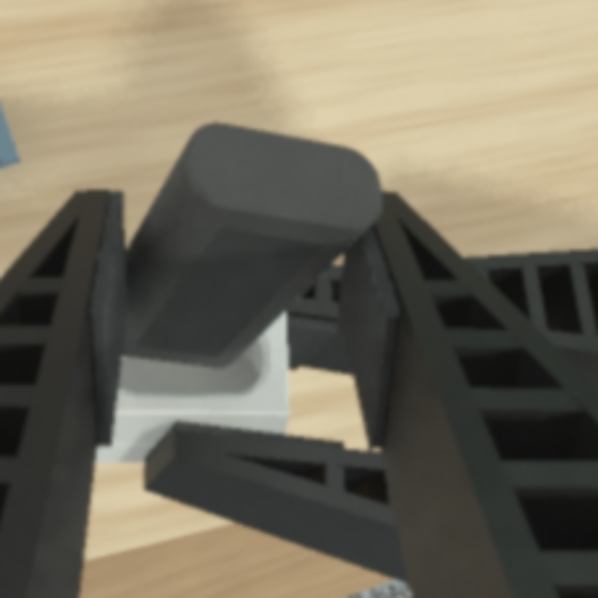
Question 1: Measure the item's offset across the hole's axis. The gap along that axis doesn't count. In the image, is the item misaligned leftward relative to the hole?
Yes

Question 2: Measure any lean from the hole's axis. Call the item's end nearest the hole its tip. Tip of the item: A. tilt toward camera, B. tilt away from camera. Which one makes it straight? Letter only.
A

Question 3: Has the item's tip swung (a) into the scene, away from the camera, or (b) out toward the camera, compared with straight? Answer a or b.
a

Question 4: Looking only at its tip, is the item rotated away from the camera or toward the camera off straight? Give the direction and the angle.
Away from the camera, 4°

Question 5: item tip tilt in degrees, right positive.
-17
